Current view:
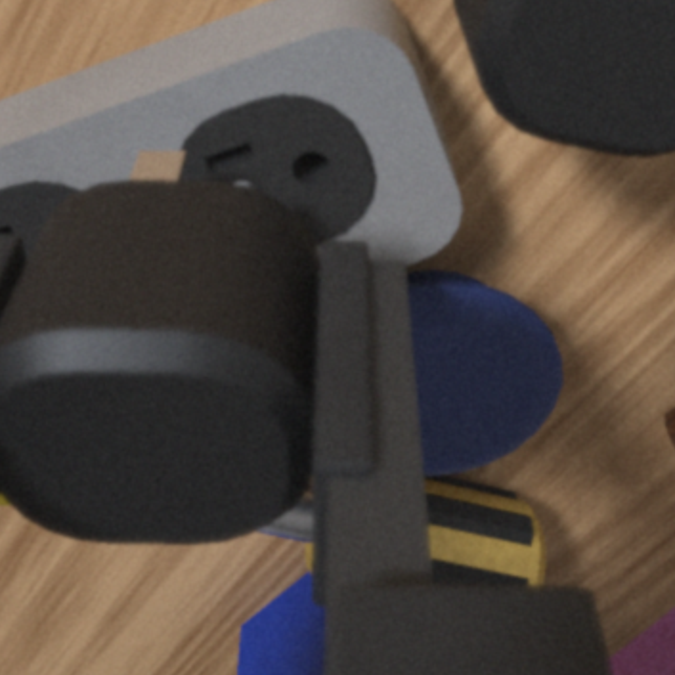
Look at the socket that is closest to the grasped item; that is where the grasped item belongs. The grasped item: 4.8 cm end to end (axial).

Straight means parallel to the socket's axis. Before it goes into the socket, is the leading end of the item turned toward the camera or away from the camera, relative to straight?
toward
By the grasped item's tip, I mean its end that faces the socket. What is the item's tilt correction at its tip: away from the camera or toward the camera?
The tip needs 2.2° away from the camera.
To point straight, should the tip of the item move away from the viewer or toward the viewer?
away
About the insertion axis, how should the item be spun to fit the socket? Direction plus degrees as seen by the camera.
CCW 22.0°
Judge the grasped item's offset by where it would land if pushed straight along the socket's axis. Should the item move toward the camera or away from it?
away
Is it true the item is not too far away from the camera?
Yes
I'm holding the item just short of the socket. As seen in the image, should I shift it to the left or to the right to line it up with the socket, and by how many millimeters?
To the right, 10.6 mm
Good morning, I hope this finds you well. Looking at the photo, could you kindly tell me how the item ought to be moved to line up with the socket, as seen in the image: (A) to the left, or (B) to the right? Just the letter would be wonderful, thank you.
B
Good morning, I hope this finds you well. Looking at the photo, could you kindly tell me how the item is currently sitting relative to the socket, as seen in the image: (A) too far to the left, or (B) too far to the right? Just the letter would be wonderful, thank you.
A
